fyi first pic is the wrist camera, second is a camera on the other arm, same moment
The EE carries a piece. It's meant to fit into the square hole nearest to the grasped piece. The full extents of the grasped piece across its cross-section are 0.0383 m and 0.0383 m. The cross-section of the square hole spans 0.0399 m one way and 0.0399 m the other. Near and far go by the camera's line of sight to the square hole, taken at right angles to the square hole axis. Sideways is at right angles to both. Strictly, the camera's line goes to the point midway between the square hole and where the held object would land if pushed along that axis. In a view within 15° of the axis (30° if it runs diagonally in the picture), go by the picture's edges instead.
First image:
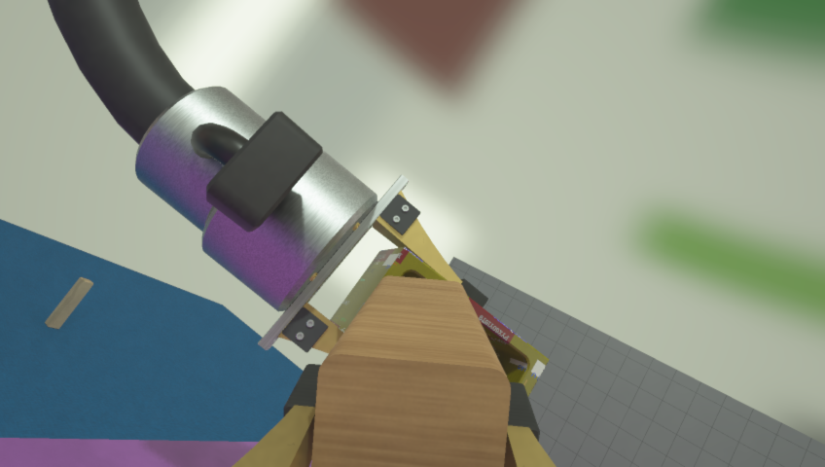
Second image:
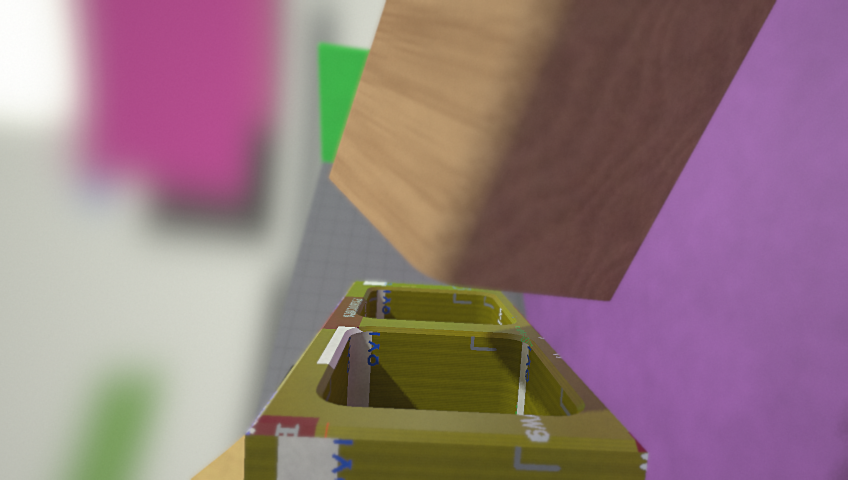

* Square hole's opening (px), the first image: (417, 322)
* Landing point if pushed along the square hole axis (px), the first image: (402, 315)
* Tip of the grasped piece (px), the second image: (465, 234)
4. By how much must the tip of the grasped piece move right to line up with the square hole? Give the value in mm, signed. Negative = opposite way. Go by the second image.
-2
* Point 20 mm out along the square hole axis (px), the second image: (451, 255)
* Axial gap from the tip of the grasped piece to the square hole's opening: 25 mm
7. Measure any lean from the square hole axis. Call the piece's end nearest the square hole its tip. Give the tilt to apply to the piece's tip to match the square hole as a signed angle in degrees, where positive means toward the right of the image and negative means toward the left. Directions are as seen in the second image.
+19°
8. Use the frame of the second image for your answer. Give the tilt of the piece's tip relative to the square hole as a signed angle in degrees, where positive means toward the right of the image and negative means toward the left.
-19°
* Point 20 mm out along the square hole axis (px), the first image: (431, 327)
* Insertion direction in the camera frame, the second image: [-0.06, 0.99, 0.09]
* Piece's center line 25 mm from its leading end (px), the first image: (417, 334)
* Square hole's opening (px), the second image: (444, 360)
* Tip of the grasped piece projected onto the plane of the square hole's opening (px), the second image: (455, 378)
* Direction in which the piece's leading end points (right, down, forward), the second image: [-0.36, 0.89, 0.29]
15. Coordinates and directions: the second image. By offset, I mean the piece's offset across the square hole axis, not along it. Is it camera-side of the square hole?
Yes.
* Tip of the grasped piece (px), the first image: (419, 320)
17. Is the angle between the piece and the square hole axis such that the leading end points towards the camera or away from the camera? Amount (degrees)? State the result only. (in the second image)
11° away
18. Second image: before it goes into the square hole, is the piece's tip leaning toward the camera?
no
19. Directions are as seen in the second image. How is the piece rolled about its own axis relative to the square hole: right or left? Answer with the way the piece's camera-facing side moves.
Right
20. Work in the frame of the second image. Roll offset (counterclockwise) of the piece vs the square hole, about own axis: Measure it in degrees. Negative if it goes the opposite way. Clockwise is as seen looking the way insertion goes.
+32
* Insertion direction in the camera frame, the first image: [-0.32, 0.07, 0.95]
